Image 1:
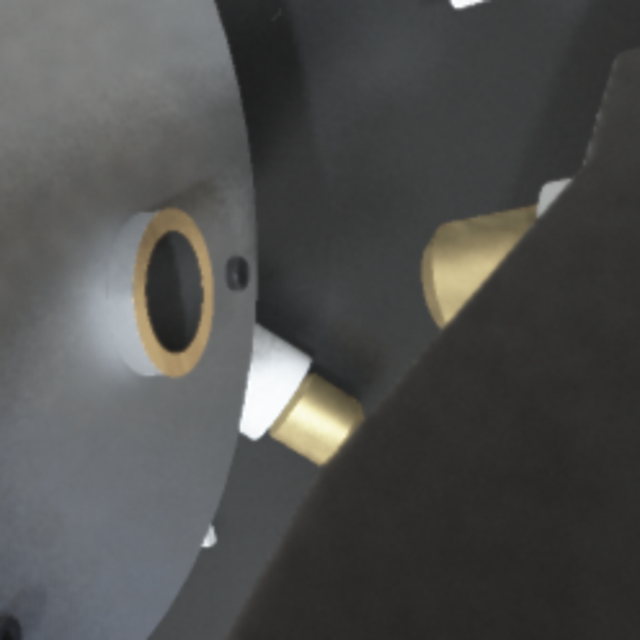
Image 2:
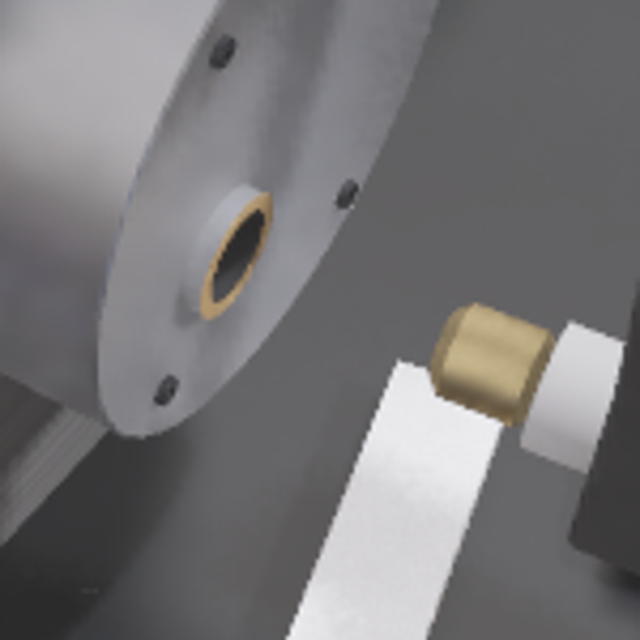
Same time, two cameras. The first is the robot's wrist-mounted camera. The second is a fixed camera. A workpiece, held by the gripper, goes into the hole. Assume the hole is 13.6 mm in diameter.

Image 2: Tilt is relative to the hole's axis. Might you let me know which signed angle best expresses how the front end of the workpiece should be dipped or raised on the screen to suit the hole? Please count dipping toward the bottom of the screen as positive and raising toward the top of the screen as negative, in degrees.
-5.0°
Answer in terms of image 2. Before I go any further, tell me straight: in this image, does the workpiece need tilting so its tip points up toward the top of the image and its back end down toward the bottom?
Yes
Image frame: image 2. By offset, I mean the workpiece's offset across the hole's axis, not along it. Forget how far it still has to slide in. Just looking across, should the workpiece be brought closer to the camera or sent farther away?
farther away
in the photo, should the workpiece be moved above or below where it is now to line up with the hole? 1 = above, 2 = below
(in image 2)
2
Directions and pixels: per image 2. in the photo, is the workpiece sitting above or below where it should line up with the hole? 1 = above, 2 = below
1
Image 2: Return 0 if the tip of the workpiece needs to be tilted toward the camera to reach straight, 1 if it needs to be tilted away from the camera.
1
